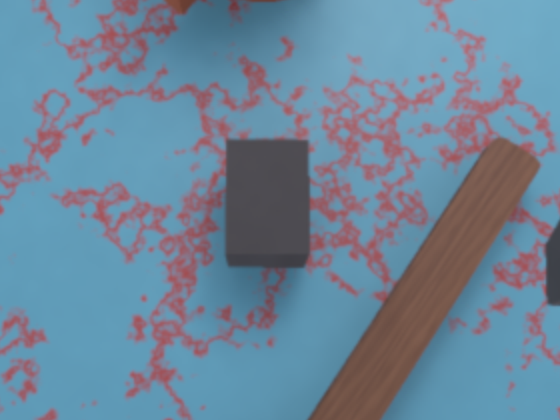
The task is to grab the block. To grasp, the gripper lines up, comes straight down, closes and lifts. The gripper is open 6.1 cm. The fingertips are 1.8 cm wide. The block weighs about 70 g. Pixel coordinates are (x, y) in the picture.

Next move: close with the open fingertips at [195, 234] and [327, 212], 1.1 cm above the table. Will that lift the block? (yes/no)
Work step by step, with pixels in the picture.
Way in: clear.
The fingers overlap it by 3.3 cm from their tips.
Width at the pads: 3.8 cm
Once gripped, the pads press on it about 10° from head-on.
Weight: about 70 g
Center of mass: [266, 206], 0.5 cm horizontally from the middle of where it's gripped
The pads can hold that.
Answer: yes
